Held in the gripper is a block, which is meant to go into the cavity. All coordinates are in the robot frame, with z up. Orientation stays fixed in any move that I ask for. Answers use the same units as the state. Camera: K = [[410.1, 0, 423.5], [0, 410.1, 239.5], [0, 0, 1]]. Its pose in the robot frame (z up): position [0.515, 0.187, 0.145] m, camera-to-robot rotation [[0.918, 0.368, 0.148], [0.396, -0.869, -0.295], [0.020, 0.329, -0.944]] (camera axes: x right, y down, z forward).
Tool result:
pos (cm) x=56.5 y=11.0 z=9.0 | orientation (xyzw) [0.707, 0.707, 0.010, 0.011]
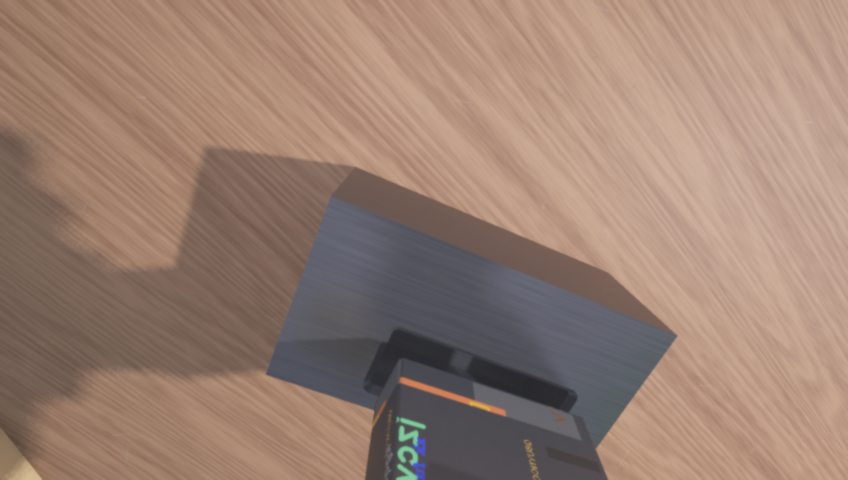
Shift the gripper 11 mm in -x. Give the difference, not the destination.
x=-1.1 y=0.0 z=0.0

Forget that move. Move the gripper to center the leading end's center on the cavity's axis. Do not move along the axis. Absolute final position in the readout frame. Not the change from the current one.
x=56.3 y=11.1 z=9.0
